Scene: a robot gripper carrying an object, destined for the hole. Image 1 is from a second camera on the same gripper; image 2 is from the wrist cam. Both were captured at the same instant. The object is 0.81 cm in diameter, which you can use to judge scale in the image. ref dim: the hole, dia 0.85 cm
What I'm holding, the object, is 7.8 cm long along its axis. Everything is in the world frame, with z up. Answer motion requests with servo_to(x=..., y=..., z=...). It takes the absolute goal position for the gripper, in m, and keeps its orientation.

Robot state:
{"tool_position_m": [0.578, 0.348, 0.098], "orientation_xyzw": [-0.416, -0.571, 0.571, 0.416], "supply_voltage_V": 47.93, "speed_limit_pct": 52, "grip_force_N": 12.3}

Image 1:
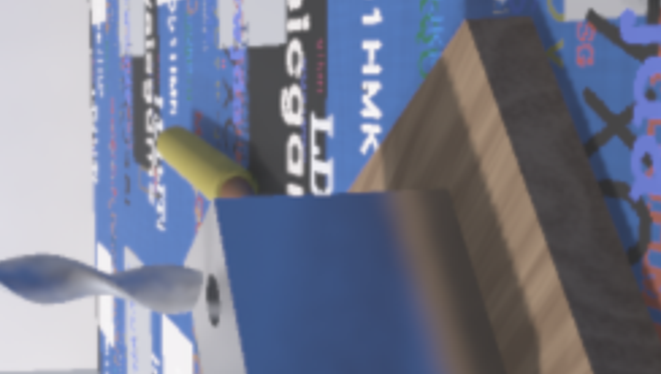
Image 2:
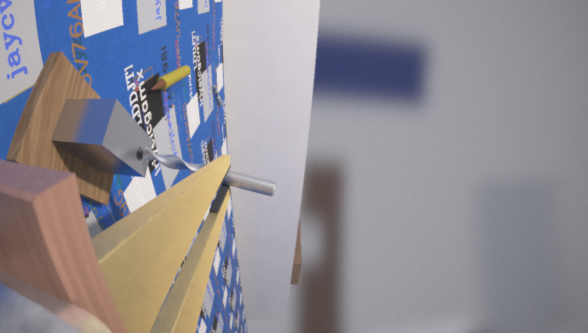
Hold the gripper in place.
servo_to(x=0.578, y=0.348, z=0.098)
